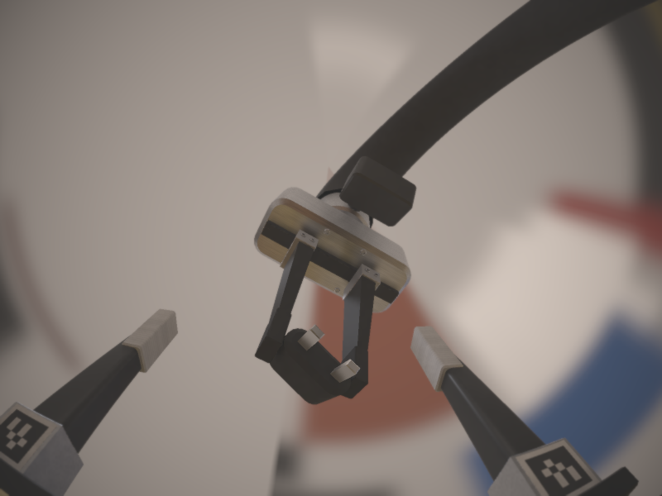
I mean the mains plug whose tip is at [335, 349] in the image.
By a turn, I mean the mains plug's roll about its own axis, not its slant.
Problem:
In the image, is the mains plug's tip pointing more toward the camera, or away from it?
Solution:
toward
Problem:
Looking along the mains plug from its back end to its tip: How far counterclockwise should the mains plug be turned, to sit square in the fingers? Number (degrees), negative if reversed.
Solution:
-22.4
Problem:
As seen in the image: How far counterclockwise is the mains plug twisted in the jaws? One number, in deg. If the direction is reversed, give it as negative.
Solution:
-22.4
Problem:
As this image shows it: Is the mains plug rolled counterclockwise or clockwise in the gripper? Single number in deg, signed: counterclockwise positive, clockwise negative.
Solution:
-22.4
